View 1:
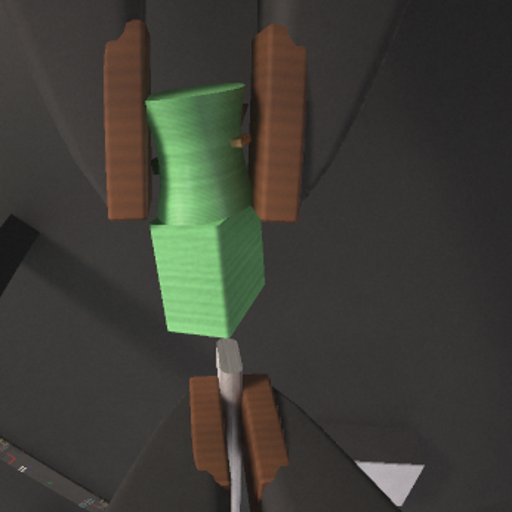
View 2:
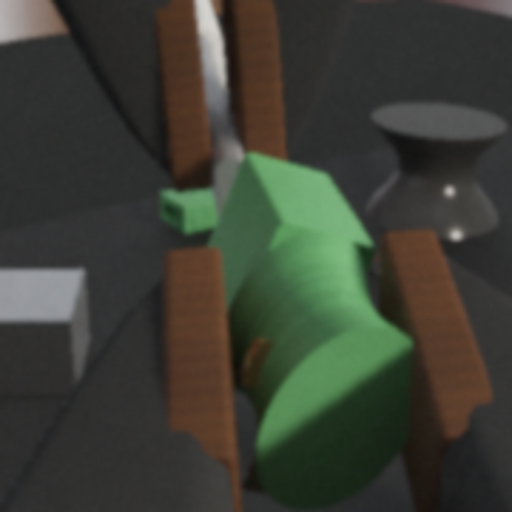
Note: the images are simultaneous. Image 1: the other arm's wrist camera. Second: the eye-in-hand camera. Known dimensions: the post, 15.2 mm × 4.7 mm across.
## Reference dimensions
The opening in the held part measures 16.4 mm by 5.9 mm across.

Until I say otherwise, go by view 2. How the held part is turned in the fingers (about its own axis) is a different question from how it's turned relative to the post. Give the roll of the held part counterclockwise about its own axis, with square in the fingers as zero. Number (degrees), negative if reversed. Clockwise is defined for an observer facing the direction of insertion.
-25
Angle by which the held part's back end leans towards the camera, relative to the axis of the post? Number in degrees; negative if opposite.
+2
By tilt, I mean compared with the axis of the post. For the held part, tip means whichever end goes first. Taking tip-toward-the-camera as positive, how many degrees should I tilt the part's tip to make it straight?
2 degrees
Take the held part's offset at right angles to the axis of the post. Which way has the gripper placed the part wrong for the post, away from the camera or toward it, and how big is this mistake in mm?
Toward the camera, 0.8 mm.
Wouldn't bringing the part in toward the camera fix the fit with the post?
No
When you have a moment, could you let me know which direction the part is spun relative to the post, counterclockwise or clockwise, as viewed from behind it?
Clockwise
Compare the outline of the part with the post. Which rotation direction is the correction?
Counterclockwise
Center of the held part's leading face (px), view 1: (219, 306)
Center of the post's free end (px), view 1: (229, 355)
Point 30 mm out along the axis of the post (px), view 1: (226, 219)
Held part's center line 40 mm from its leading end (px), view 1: (195, 106)
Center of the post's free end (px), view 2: (234, 203)
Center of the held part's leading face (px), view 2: (257, 237)
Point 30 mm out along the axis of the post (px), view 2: (261, 319)
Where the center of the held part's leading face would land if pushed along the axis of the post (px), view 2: (246, 195)
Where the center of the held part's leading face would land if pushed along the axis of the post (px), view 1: (220, 358)
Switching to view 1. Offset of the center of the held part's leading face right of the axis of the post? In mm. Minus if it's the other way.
-1.8
